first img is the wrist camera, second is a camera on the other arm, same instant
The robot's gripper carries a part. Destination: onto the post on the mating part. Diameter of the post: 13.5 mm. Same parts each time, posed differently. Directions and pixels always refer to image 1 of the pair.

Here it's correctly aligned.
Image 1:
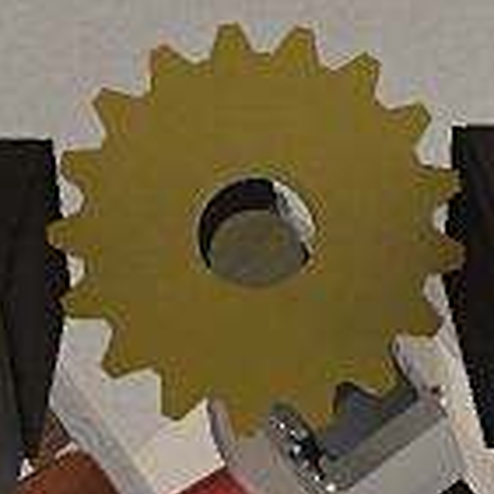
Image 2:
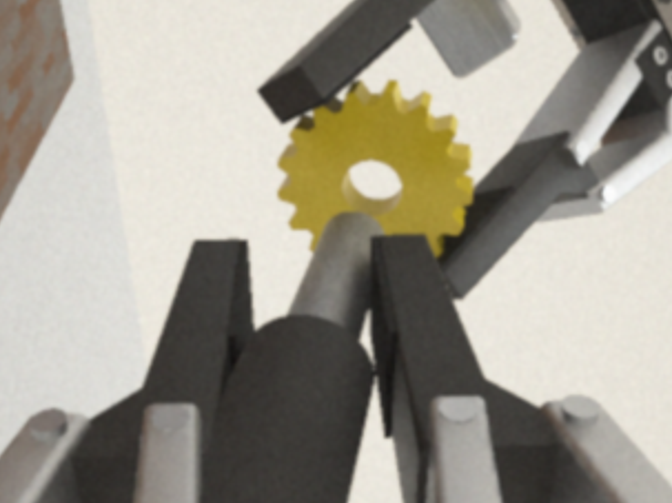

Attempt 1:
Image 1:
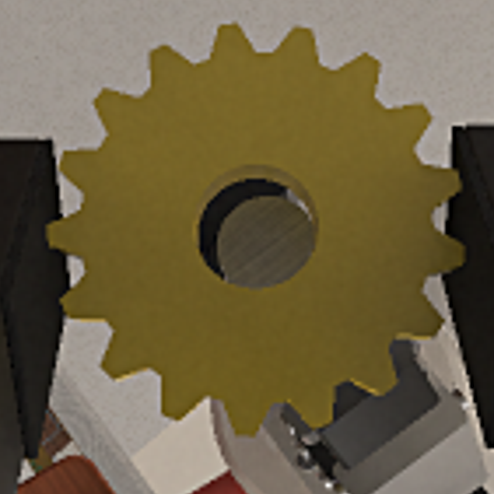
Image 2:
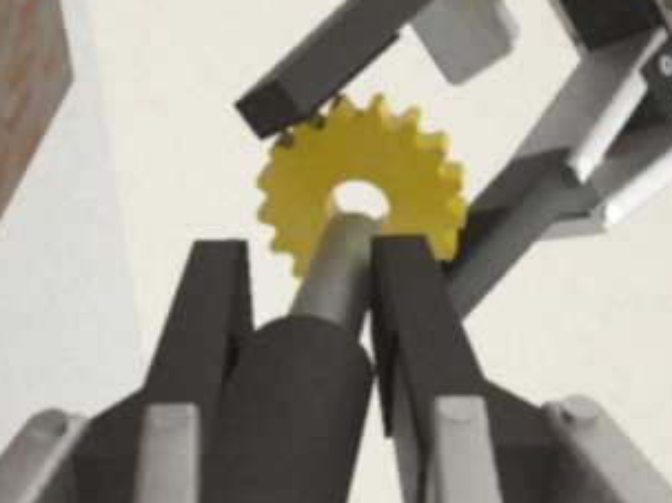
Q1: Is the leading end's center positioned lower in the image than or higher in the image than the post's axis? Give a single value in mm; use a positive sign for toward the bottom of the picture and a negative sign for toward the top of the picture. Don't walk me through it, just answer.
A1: 0
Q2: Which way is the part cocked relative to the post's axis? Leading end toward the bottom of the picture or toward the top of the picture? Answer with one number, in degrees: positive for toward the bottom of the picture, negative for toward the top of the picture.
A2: 0
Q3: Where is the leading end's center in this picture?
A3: (255, 236)
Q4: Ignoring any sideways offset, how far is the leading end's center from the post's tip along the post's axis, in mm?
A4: 12 mm
